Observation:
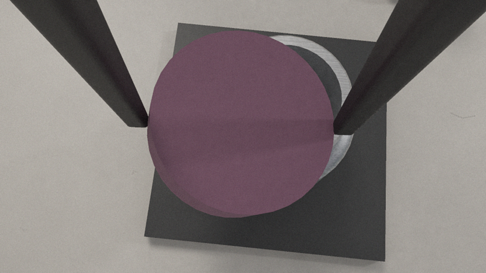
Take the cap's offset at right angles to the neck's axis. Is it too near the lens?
Yes
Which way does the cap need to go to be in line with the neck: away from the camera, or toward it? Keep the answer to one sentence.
It needs to go away from the camera.
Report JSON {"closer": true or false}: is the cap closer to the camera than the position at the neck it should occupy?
{"closer": true}
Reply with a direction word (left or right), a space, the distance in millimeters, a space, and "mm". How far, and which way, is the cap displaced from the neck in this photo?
left 15.7 mm
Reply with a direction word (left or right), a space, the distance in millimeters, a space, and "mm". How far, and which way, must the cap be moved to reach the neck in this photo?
right 15.7 mm
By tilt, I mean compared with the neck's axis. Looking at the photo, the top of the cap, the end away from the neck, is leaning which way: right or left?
right
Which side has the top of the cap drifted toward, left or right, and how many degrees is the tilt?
Right, 14.2°
